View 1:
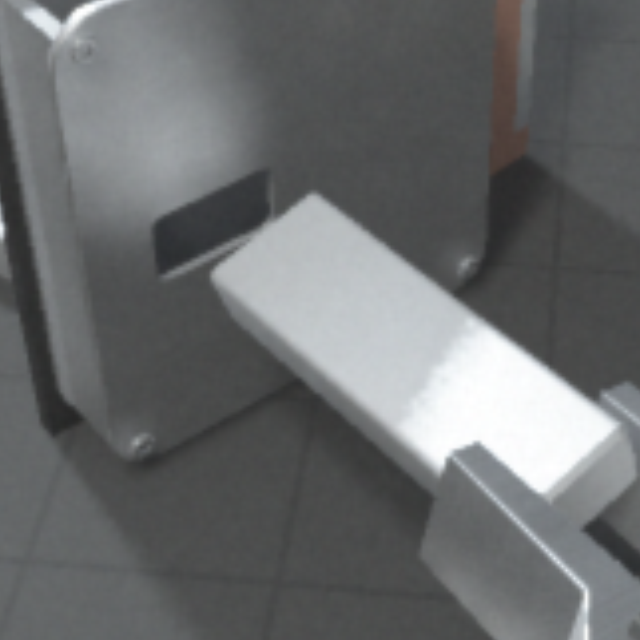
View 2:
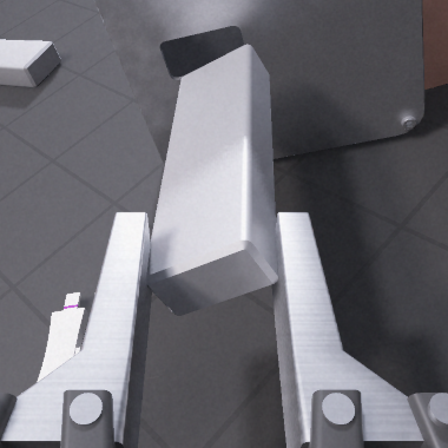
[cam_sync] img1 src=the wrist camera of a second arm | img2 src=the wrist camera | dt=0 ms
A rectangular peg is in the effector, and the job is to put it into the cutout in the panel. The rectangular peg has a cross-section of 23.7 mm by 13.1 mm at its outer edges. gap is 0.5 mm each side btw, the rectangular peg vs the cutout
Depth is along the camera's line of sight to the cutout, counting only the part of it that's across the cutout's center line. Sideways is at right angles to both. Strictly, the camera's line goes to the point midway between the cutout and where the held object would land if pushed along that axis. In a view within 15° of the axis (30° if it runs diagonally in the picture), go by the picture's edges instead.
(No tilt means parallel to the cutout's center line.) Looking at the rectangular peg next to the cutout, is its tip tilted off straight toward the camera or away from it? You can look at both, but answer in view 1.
Its tip is tilted off away from the camera.
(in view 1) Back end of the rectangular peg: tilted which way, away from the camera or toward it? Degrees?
Toward the camera, 5°
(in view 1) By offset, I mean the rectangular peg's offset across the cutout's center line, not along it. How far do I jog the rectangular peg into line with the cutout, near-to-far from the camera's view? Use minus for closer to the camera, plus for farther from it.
-6.1 mm
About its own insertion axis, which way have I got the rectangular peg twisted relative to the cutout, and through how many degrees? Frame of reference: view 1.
Counterclockwise, through 17 degrees.
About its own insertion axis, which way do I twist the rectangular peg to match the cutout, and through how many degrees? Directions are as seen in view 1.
Clockwise, through 17 degrees.
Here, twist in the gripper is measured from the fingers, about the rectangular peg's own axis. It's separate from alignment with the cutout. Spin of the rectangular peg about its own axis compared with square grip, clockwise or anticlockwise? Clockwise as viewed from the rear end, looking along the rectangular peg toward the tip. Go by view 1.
anticlockwise
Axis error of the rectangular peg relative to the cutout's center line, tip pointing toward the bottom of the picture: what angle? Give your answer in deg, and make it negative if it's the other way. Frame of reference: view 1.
1
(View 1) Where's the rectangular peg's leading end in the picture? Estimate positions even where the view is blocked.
(271, 253)
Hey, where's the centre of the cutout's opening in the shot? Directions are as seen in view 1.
(215, 224)
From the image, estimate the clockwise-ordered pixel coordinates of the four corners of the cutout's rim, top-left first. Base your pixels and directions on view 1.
(150, 221), (272, 164), (276, 226), (158, 284)
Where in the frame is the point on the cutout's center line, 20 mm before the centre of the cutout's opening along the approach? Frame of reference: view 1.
(284, 283)
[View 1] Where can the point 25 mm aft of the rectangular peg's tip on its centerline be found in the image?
(356, 322)
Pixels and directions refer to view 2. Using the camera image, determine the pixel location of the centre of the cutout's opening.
(204, 53)
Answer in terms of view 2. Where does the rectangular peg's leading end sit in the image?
(225, 76)
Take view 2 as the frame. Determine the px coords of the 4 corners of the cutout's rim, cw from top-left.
(157, 42), (239, 24), (249, 64), (171, 81)
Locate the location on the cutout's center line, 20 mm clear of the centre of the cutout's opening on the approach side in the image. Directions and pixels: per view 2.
(203, 92)
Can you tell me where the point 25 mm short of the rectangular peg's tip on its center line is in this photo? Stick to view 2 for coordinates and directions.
(221, 124)
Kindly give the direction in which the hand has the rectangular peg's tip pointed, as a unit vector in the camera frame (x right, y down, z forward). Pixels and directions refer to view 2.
[0.05, -0.62, 0.79]
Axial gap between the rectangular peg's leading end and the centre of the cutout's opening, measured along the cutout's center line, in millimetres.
8.6 mm
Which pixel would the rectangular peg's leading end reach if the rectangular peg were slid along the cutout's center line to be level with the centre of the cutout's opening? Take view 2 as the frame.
(224, 60)
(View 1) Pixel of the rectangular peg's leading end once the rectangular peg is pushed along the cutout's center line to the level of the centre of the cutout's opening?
(242, 228)
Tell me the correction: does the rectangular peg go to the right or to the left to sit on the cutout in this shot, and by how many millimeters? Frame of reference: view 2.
To the left, 6.2 millimeters
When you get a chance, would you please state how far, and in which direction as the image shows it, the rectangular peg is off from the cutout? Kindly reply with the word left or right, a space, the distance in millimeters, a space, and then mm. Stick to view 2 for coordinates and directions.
right 6.2 mm
